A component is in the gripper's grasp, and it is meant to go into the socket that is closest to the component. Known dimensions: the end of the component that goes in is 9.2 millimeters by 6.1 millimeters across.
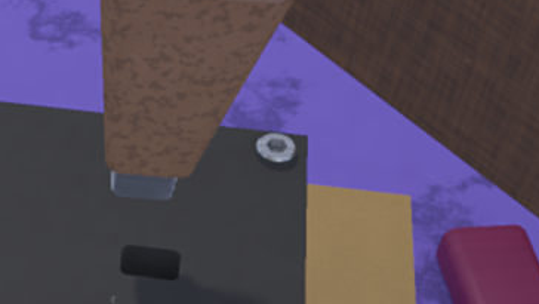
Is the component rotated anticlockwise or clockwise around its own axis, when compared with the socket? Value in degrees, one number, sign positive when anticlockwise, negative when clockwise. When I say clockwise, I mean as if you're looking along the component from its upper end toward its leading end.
+6
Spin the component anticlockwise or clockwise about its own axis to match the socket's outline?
clockwise
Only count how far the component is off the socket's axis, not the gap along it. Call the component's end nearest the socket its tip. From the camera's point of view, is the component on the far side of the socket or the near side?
The far side
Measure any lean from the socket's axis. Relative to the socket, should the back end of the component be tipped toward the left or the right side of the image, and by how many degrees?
Toward the left side, 4 degrees
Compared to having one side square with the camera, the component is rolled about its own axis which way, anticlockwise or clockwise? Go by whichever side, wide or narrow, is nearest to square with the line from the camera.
anticlockwise
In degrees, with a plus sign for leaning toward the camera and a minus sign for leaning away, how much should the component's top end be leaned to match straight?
-4°
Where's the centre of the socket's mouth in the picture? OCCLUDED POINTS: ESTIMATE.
[150, 262]
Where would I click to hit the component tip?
[141, 183]
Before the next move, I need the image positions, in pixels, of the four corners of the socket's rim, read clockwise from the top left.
[122, 243], [181, 251], [179, 281], [119, 274]
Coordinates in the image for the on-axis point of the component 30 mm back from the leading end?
[176, 41]
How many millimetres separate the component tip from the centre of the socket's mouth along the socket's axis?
16 mm
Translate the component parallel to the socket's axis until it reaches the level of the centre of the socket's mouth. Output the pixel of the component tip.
[131, 252]
